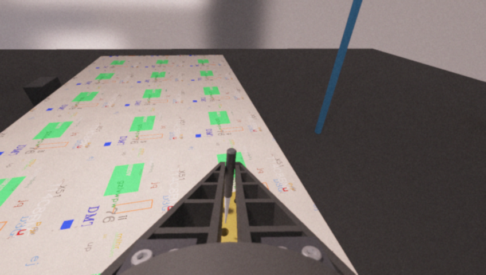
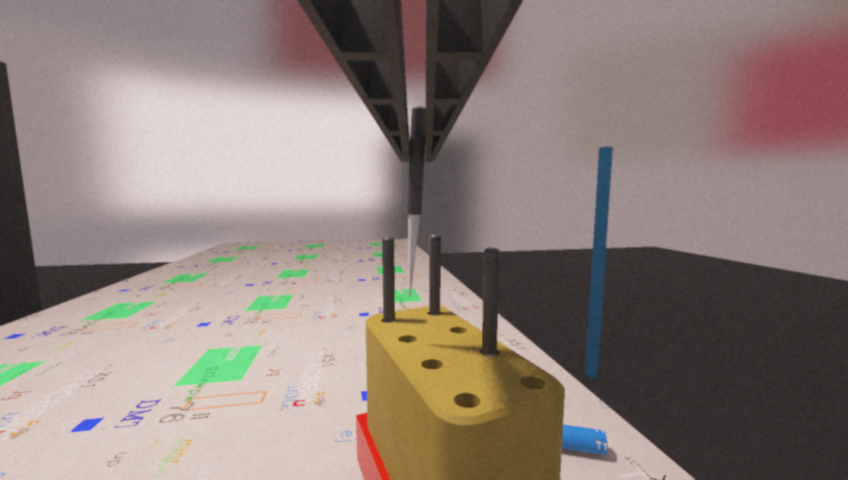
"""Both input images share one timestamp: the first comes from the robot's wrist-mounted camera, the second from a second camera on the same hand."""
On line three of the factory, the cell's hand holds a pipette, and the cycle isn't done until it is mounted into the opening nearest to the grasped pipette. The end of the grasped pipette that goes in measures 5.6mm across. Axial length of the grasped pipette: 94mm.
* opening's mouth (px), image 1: [224, 232]
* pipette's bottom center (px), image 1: [225, 223]
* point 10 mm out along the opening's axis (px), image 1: [224, 226]
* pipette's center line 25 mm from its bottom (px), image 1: [226, 207]
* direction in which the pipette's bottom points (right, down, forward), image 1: [-0.10, 0.82, 0.57]
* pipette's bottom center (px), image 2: [409, 297]
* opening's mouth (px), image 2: [407, 338]
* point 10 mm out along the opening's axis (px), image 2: [407, 321]
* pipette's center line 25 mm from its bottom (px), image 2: [412, 249]
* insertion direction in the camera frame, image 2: [0.00, 0.99, 0.13]
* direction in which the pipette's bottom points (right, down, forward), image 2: [-0.05, 0.99, 0.13]
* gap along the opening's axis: 24.6 mm
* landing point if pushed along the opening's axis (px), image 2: [410, 342]
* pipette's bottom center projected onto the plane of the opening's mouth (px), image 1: [225, 236]
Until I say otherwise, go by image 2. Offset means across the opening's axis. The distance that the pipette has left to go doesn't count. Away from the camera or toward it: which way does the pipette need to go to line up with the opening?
away
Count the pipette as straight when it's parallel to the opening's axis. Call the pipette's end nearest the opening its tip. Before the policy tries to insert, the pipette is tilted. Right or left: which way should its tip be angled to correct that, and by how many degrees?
Right, 3 degrees
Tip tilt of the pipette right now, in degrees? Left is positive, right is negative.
+3°
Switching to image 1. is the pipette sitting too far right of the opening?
yes
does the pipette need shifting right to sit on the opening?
no
